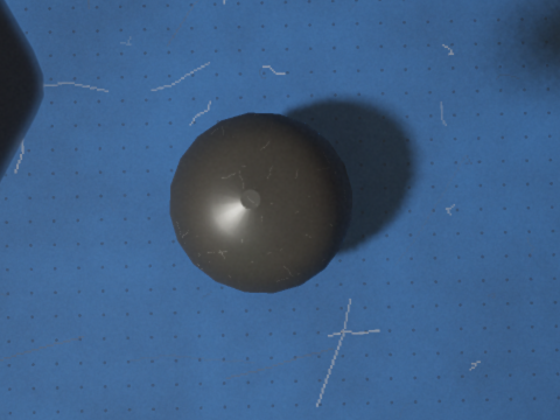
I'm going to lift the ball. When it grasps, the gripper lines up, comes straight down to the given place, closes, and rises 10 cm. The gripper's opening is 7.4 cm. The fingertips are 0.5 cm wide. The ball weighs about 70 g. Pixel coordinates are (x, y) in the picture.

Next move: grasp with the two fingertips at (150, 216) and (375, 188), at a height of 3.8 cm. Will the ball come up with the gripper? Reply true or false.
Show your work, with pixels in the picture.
Way in: clear.
The fingers overlap it by 2.3 cm from their tips.
Width at the pads: 5.8 cm
Once gripped, the pads press on it about 10° from head-on.
Weight: about 70 g
Center of mass: (262, 203), 0.1 cm horizontally from the middle of where it's gripped
The pads can hold that.
Answer: true
